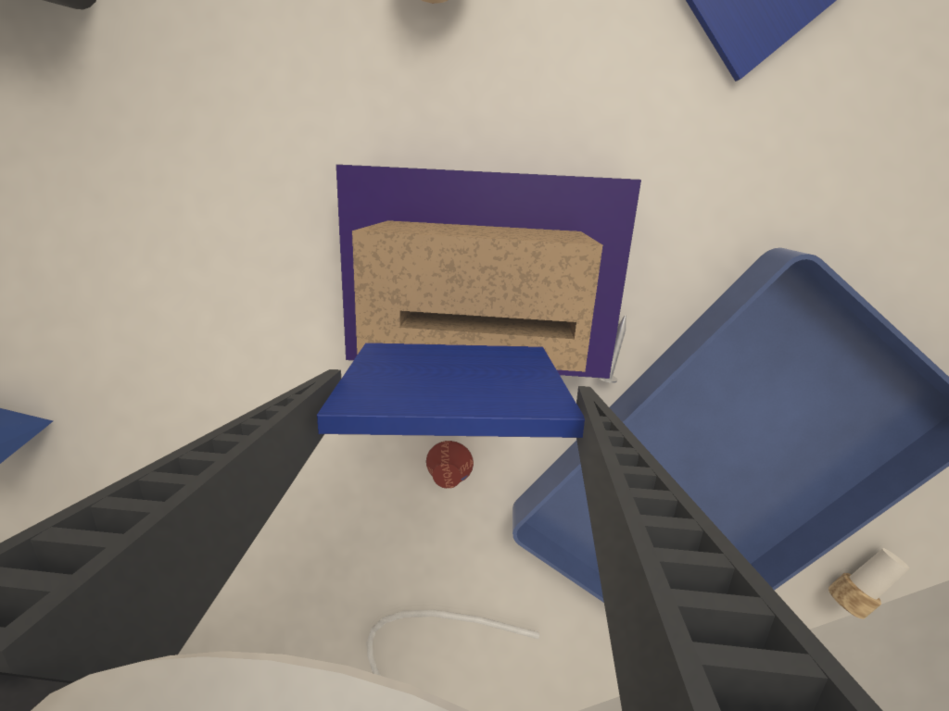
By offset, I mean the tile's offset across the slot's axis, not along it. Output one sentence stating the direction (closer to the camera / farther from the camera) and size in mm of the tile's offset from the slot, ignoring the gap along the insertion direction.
The tile is 10 mm farther from the camera.
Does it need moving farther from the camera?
No.
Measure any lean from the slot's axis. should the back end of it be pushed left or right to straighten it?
left
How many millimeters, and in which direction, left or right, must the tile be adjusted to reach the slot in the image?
9 mm, right
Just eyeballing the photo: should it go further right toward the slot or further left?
It should go further right.
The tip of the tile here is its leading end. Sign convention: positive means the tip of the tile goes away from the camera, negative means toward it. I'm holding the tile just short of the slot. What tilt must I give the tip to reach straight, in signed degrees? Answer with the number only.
-3
